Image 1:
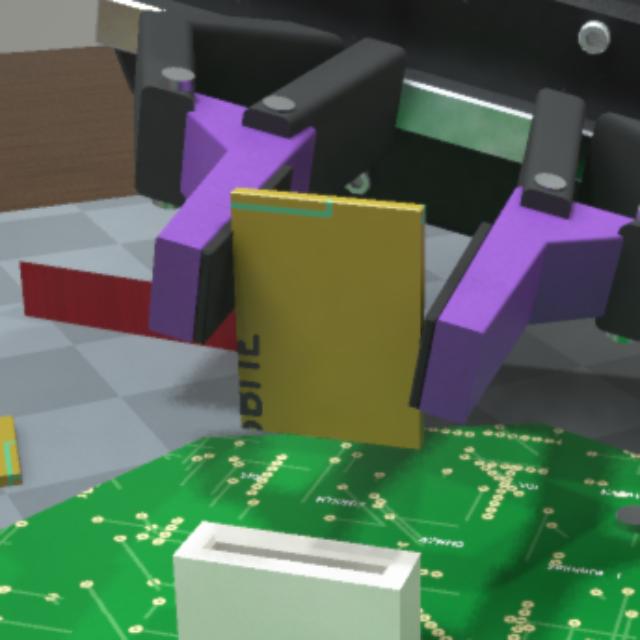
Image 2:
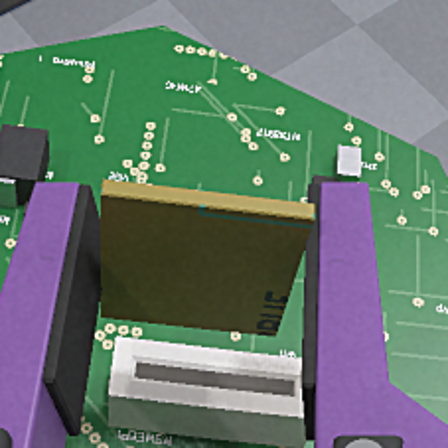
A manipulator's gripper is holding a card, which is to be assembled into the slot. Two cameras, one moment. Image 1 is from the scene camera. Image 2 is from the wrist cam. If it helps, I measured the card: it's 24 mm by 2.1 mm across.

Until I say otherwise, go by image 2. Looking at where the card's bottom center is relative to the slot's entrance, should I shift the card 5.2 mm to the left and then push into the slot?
No. That move goes the wrong way. Shift the card 5.2 mm to the right. Then slide it straight in.
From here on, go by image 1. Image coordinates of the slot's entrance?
[297, 554]
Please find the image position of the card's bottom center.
[332, 436]
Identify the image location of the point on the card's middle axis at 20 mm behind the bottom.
[329, 291]
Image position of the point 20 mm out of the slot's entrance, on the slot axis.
[293, 420]
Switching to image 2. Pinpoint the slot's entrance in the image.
[215, 377]
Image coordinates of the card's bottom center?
[189, 321]
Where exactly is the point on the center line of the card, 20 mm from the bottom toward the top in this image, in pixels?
[200, 250]
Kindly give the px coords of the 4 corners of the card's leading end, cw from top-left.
[102, 304], [276, 323], [275, 337], [101, 318]
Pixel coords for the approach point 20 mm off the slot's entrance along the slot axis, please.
[227, 321]
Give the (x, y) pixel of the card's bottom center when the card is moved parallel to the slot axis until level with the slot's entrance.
[181, 373]
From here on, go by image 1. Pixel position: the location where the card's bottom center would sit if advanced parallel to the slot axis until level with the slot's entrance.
[334, 560]
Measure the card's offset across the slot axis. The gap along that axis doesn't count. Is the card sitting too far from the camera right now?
No
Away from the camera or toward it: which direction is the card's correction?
Away from the camera.
